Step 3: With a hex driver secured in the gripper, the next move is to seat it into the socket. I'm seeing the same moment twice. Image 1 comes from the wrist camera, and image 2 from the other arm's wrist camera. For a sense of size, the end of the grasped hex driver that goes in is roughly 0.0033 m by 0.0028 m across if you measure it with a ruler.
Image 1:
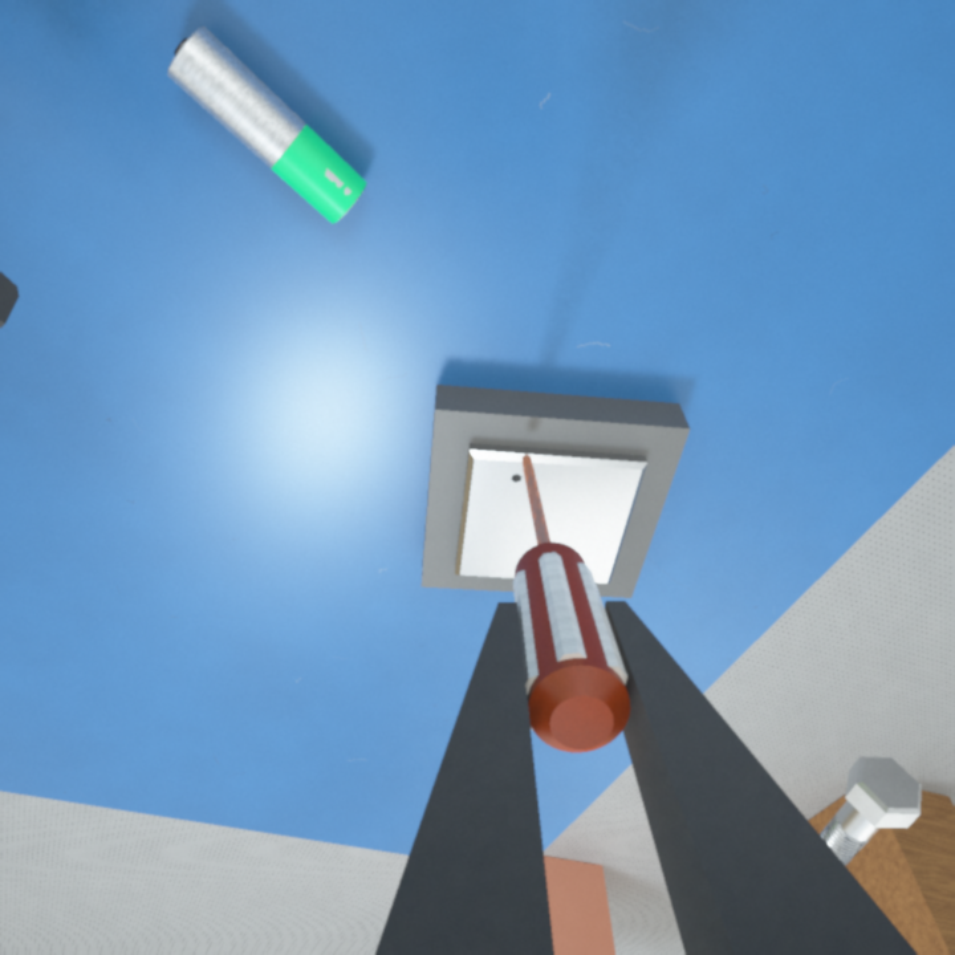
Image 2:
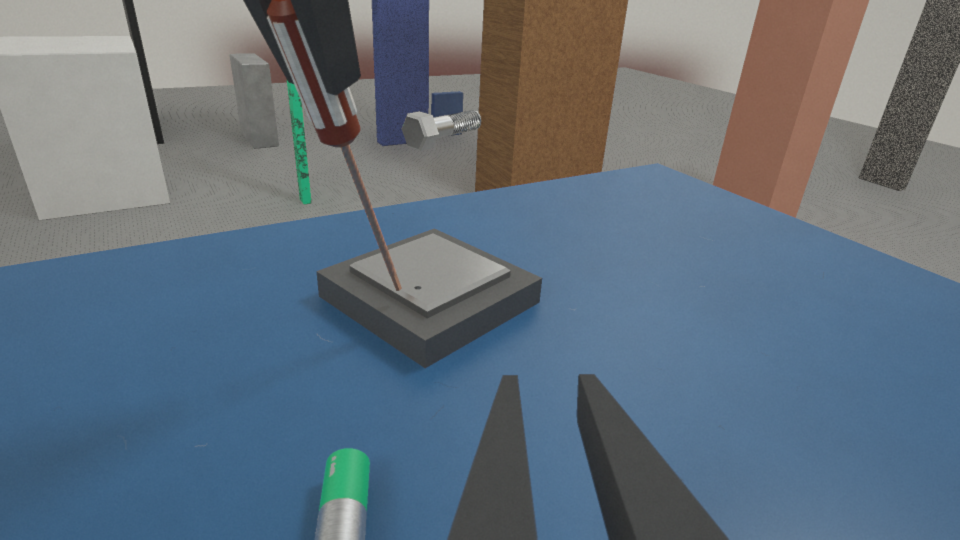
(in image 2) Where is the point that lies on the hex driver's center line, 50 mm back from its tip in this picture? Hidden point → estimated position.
(366, 204)
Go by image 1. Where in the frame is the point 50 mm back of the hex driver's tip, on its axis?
(538, 517)
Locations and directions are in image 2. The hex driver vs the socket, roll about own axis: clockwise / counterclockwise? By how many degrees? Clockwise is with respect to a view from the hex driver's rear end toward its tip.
Unclear from this view: probably between 16° clockwise and 21° counterclockwise. I'd look again from closer, or from another side.
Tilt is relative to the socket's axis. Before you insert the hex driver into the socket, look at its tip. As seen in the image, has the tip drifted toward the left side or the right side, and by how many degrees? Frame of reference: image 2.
The right side, 13 degrees
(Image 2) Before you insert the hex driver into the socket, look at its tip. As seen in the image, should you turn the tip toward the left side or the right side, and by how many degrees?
The left side, 13 degrees
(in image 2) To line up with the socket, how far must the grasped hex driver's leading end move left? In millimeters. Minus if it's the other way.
-8.9
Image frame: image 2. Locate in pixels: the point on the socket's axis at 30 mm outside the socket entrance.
(417, 229)
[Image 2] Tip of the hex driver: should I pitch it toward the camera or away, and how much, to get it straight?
Toward, 16°
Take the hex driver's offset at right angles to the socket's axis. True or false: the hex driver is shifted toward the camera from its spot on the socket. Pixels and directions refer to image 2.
True
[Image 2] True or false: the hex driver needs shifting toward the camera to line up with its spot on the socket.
False
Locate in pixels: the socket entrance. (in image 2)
(417, 287)
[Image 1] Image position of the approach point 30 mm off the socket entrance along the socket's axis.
(522, 542)
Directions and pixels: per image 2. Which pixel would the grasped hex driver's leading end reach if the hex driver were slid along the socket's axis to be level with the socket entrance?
(398, 294)
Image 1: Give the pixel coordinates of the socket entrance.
(516, 478)
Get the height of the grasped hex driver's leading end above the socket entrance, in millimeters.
2.8 mm
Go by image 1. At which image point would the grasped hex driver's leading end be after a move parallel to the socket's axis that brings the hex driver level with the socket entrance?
(525, 453)
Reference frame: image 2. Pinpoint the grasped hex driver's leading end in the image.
(398, 288)
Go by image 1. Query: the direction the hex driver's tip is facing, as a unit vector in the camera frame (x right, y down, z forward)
[0.00, -0.31, 0.95]
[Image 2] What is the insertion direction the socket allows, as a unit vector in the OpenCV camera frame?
[-0.05, 0.88, 0.48]
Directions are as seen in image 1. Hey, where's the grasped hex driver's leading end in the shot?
(526, 458)
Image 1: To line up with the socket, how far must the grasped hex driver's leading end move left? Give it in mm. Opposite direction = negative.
+3.8
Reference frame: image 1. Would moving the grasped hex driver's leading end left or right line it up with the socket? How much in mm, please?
left, 3.8 mm
